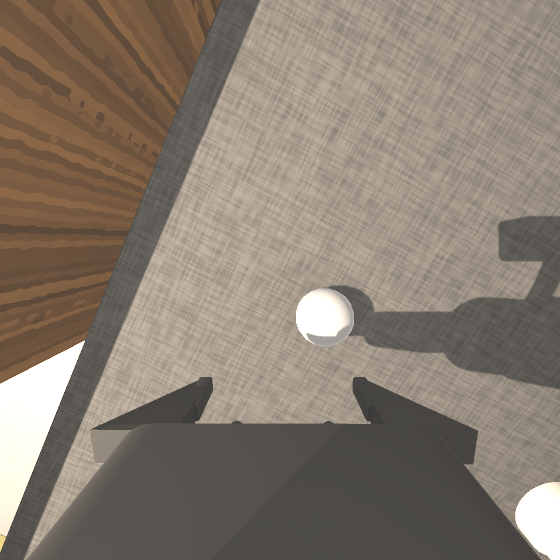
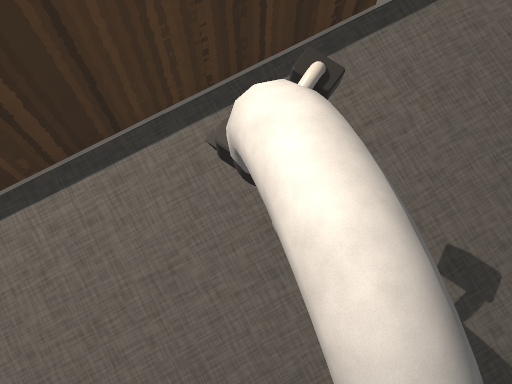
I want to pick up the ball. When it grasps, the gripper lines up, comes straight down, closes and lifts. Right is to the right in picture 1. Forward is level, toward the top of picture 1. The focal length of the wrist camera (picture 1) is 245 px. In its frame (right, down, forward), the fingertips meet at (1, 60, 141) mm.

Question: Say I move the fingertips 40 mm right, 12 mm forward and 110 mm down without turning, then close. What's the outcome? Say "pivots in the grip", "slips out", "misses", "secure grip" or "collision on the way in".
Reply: secure grip

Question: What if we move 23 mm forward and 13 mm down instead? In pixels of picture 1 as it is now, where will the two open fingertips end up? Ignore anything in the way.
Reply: (217, 336) and (347, 336)

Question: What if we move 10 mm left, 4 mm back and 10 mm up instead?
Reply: (190, 400) and (338, 400)
